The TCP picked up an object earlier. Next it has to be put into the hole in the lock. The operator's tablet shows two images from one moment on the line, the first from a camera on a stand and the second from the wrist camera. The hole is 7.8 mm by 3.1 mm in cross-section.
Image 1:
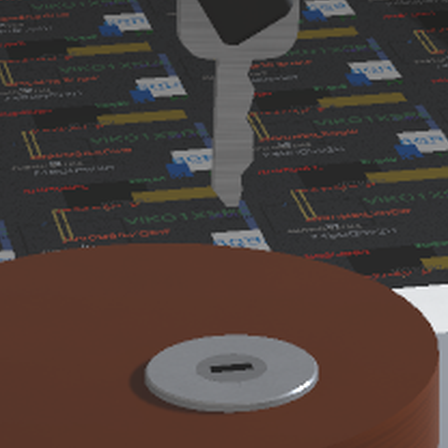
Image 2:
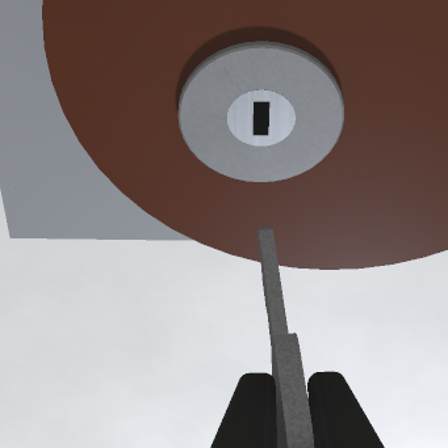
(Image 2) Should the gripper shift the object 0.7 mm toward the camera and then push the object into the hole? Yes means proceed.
No. Tilt the object's tail end 5 degrees left and 5 degrees toward the camera, pivoting on its tip. Twist it 2 degrees clockwise, as seen from its tail end. Then make that move, and push it straight in.
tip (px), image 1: [230, 204]
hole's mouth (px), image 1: [231, 368]
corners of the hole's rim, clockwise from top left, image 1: [209, 366], [250, 362], [254, 369], [211, 373]
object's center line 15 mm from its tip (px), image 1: [234, 122]
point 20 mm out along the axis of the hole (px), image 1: [228, 265]
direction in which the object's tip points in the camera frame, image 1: [-0.05, 0.94, 0.34]
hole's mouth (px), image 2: [261, 118]
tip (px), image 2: [264, 231]
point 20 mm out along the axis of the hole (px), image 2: [261, 184]
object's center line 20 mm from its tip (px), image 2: [277, 327]
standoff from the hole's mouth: 31.5 mm
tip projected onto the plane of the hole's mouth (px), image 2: [262, 121]
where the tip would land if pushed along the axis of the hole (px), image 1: [235, 367]
